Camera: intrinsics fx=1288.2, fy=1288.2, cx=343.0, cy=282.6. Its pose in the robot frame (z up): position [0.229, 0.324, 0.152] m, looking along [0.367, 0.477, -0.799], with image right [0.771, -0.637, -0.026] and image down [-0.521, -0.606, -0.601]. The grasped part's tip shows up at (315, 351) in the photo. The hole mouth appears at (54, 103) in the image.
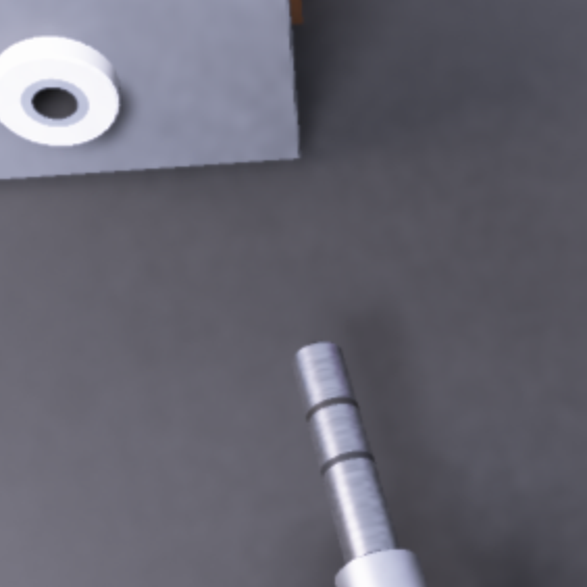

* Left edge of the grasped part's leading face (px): (297, 354)
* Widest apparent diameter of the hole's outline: 47 px
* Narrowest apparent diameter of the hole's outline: 32 px
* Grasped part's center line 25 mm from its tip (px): (365, 530)
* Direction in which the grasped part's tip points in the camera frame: [-0.24, -0.77, 0.59]
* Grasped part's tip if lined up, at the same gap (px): (31, 366)
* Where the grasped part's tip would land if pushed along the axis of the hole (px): (297, 92)
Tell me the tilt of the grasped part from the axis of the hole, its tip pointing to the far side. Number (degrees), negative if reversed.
2
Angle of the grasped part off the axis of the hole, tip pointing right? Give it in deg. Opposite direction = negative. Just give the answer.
-10
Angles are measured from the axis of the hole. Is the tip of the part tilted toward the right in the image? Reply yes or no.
no
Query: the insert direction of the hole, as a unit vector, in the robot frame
[0.58, 0.81, 0.00]
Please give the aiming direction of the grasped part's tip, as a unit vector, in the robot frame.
[0.43, 0.90, -0.01]
